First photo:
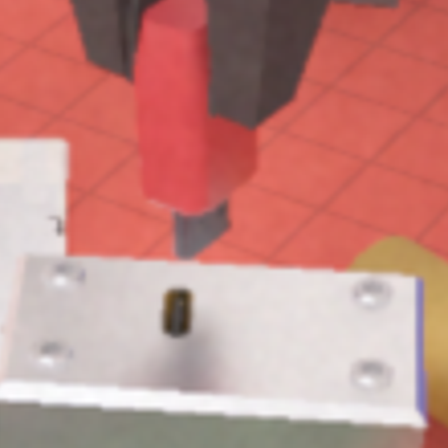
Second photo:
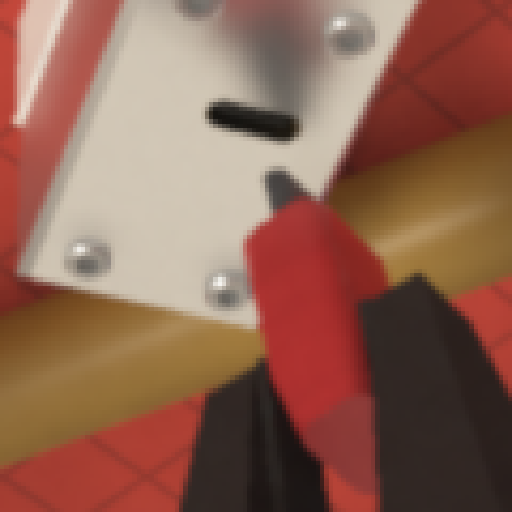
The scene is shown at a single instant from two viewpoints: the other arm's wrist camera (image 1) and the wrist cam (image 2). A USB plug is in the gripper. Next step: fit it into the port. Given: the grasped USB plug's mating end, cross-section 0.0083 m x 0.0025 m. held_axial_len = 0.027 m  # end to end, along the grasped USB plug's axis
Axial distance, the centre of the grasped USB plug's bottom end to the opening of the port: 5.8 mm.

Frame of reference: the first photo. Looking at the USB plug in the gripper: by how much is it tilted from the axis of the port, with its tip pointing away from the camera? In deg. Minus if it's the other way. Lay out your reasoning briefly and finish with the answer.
If it were straight, the USB plug would be seen about 56° from end-on
It's seen about 58° from end-on
Its rear end leans 58 - 56 = 2° away from the camera, so its tip points toward the camera
Answer: -2

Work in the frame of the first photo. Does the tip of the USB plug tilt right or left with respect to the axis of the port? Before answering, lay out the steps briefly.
Tip at (202, 243)
20 mm back along its center line: (195, 68)
If it were straight, that would be at (213, 72)
The difference has a component of 18.6 px left
At about 10.22 px/mm, that's 18.6 / 10.22 = 1.8 mm
Its rear end leans asin(1.8 / 20) = 5° that way, so its tip points right
Answer: right

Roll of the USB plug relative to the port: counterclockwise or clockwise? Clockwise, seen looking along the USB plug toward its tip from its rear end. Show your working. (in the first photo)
Across its tip, its midline runs from (193, 239) to (212, 246)
Matched to the port, that would run from (190, 243) to (215, 242)
So it's rolled about 33° clockwise
Answer: clockwise

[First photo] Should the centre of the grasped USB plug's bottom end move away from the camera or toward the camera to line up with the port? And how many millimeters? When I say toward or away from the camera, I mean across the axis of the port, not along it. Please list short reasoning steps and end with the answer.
The first photo: tip at (202, 243), port at (177, 311)
The second photo: tip at (296, 197), port at (253, 121)
Let g be the gap along the axis, d the offset away from the first photo's camera, and s the offset to the right in the first photo
s ≈ 2.2 mm
In the first photo it looks 7.1 mm out along the axis: 0.81 g + 0.58 d = 7.1
In the second photo it looks 2.8 mm across the axis (right is positive): 0.91 d - 0.42 s = 2.8
Solving: g = 5.8 mm, d = 4.1 mm
Answer: toward, 4.1 mm
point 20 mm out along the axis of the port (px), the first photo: (186, 145)
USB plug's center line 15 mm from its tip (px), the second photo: (332, 325)
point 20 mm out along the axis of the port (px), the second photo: (278, 298)
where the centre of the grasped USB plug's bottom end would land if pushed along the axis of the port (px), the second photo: (288, 149)
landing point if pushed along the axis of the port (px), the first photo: (200, 289)
